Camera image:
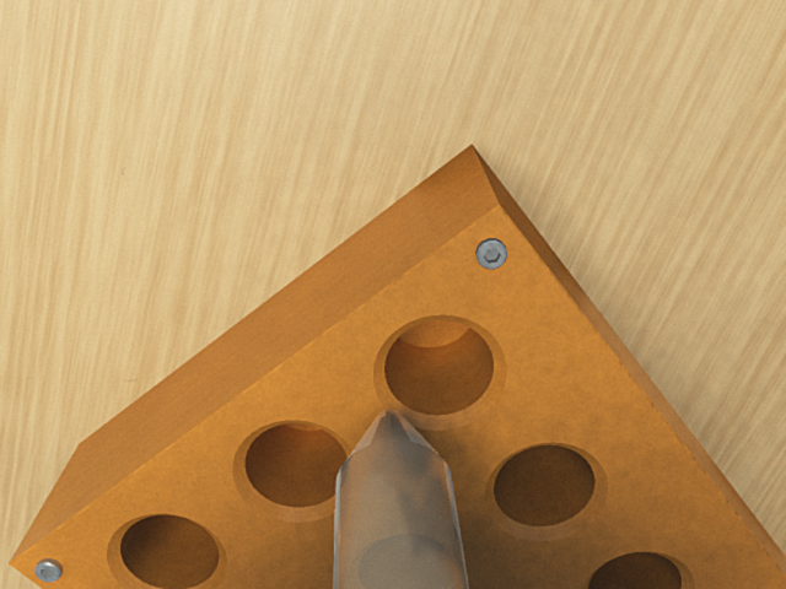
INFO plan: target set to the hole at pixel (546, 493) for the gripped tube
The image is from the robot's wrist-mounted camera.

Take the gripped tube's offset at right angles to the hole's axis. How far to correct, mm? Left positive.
-24.8 mm
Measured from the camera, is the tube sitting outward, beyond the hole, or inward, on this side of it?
Inward
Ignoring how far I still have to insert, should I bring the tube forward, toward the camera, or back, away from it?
I should bring it back.
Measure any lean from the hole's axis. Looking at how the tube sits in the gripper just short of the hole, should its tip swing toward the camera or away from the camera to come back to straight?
Its tip should swing 5° away from the camera.
